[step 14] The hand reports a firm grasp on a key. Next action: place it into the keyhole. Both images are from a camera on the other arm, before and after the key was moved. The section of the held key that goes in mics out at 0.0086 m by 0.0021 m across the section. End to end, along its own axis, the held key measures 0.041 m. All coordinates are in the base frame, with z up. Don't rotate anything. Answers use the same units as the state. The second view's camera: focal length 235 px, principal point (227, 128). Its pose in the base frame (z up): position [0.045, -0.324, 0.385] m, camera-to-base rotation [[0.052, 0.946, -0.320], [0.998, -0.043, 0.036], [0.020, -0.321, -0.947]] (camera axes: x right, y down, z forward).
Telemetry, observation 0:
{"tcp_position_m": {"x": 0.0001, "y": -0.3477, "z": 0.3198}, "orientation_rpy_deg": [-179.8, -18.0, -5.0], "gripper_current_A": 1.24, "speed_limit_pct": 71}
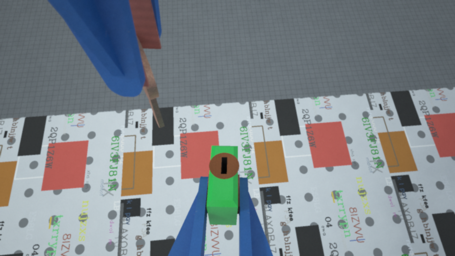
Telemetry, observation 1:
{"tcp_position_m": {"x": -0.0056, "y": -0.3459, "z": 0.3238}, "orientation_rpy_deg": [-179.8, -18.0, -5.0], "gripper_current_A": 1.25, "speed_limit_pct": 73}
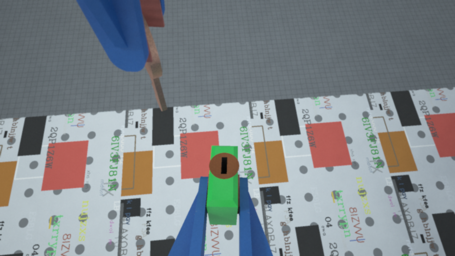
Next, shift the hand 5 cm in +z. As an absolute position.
{"x": -0.0056, "y": -0.3459, "z": 0.3738}

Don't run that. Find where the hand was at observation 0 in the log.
{"x": 0.0001, "y": -0.3477, "z": 0.3198}
